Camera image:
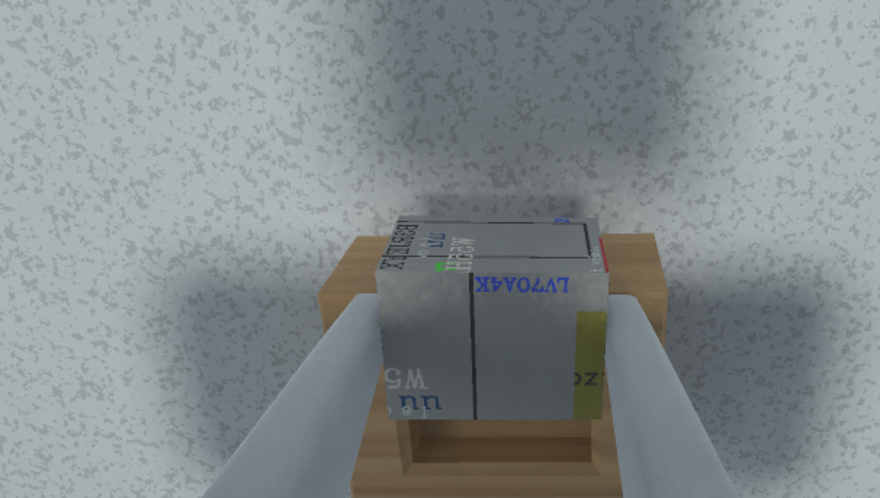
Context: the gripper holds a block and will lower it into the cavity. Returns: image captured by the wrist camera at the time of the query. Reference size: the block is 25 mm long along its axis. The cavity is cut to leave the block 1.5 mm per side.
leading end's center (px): (499, 284)
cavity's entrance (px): (498, 409)
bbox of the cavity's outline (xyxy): [396, 344, 592, 468]
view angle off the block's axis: 24°
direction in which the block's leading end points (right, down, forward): [-0.04, -0.47, 0.88]
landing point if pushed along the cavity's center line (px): (500, 282)
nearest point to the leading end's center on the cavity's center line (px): (497, 412)

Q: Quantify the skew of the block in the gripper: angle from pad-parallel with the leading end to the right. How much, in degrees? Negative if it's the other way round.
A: 0

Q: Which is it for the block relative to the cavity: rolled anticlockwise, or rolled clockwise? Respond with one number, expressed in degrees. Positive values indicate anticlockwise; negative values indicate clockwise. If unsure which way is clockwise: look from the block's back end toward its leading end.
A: -2

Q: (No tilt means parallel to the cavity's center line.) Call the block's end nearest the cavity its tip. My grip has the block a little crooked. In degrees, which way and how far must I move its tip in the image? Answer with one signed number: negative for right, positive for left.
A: -3°

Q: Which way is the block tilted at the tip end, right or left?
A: Left

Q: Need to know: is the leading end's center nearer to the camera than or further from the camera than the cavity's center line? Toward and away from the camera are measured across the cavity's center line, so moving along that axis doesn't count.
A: nearer

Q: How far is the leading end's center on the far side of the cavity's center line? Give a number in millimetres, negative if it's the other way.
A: -27
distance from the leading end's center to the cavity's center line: 27 mm
